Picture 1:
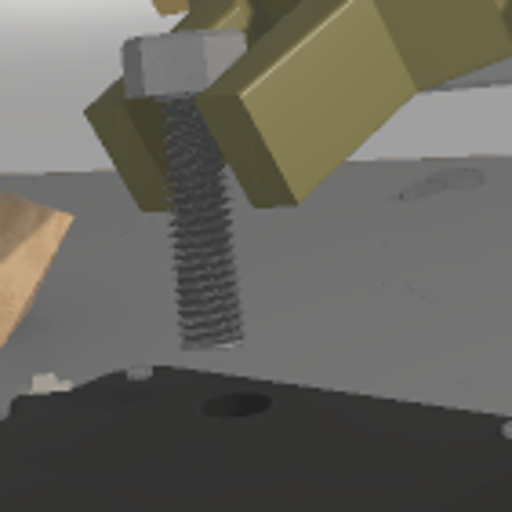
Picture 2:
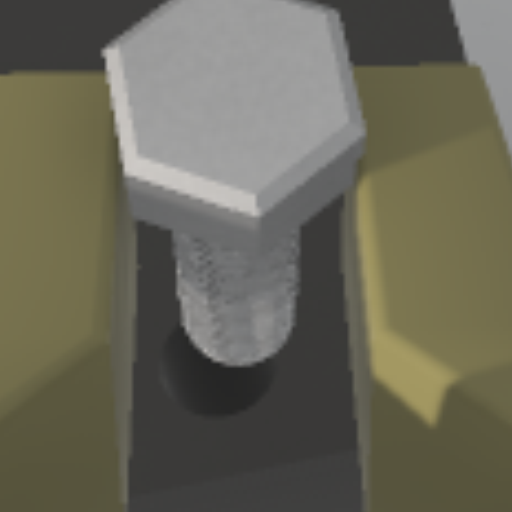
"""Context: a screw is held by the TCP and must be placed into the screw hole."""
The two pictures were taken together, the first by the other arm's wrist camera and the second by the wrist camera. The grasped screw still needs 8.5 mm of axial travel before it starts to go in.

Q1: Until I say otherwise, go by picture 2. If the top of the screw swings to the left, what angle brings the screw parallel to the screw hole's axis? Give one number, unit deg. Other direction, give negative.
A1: 5
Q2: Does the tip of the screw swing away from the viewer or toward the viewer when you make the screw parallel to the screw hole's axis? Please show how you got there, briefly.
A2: Tip at [239, 313]
30 mm back along its center line: [235, 174]
If it were straight, that would be at [182, 137]
The difference has a component of 49.4 px toward the viewer
At about 11.95 px/mm, that's 49.4 / 11.95 = 4.1 mm
Its top leans asin(4.1 / 30) = 8° that way, so its tip points away from the viewer
Answer: toward
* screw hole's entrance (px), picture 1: [236, 405]
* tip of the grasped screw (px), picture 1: [213, 346]
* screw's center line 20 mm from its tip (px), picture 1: [199, 206]
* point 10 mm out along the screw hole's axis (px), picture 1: [229, 338]
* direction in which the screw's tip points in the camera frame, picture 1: [0.10, 0.99, 0.09]
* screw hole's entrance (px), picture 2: [218, 361]
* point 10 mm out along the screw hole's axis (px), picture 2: [201, 314]
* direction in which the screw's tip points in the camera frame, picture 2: [0.00, 0.38, 0.93]
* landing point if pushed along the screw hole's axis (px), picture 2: [252, 352]
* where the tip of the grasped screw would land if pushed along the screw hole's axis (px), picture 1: [218, 402]
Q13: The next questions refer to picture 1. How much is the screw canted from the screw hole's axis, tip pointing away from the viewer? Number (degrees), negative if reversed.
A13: -10
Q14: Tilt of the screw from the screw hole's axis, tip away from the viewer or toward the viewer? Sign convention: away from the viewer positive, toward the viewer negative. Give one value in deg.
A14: -10
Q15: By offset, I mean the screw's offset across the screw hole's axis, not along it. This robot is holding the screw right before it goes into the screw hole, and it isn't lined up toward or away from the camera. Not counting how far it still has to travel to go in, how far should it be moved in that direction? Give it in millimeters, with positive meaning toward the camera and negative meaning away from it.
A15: +1.9 mm
